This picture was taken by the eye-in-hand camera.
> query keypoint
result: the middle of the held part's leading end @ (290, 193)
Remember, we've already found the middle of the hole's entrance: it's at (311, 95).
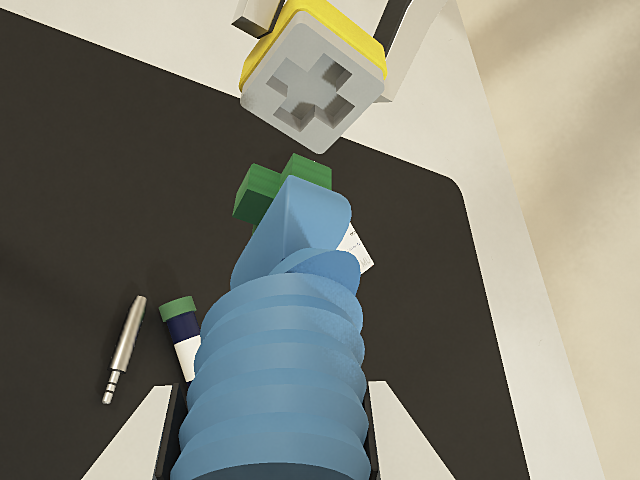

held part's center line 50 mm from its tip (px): (277, 363)
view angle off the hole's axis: 31°
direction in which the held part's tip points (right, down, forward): [0.02, -0.72, 0.69]
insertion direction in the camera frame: [0.02, -0.72, 0.69]
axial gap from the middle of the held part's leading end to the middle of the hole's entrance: 0.040 m
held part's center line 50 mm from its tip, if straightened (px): (277, 363)
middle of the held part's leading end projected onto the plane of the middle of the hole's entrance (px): (297, 110)
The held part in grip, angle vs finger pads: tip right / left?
right
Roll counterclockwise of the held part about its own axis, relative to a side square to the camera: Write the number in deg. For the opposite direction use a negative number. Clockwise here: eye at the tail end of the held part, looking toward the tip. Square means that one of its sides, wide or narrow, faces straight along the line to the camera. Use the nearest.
-21
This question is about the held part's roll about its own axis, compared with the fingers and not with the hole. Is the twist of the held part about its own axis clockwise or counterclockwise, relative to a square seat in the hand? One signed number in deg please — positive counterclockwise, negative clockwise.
-26
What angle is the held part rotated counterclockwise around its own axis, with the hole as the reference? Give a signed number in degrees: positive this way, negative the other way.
11
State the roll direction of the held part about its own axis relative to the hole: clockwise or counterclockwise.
counterclockwise
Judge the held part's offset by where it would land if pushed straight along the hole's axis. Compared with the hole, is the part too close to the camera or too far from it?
Too far
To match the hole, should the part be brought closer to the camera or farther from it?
Closer
